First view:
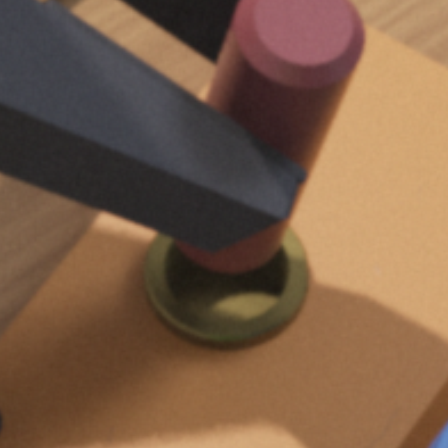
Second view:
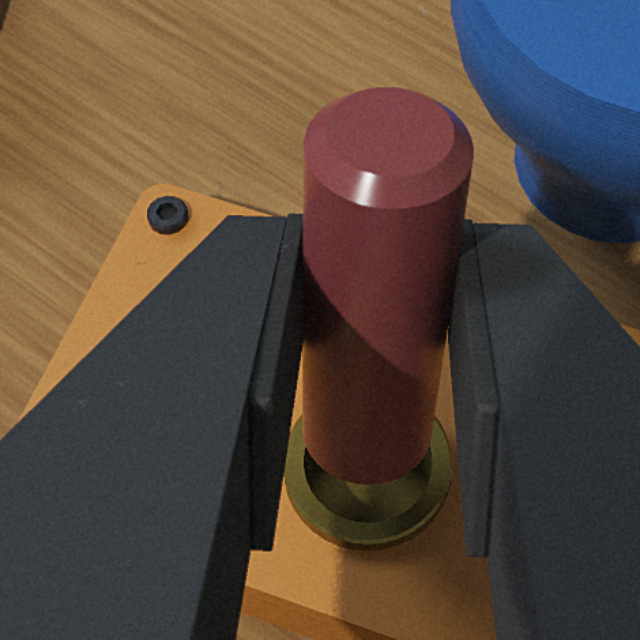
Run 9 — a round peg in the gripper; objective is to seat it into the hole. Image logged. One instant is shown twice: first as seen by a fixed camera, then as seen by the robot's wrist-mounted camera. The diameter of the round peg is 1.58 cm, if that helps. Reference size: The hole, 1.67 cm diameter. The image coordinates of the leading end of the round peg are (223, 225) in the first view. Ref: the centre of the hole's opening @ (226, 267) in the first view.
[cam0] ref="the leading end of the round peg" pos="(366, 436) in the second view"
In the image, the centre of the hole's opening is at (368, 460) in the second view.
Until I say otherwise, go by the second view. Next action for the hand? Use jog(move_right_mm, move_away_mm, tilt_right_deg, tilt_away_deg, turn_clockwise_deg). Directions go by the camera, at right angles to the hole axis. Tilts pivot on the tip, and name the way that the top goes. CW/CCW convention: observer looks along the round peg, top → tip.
jog(0.2, 0.7, -2, -10, 0)
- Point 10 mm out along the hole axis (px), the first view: (228, 227)
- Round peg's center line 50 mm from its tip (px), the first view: (300, 29)
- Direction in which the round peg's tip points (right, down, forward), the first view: [-0.16, 0.49, 0.85]
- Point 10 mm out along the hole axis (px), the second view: (368, 430)
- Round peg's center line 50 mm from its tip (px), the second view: (389, 145)
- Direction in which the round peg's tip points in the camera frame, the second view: [-0.06, 0.65, 0.76]
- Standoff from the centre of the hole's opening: 9.8 mm
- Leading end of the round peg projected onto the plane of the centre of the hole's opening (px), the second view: (366, 465)
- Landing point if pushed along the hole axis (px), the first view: (221, 265)
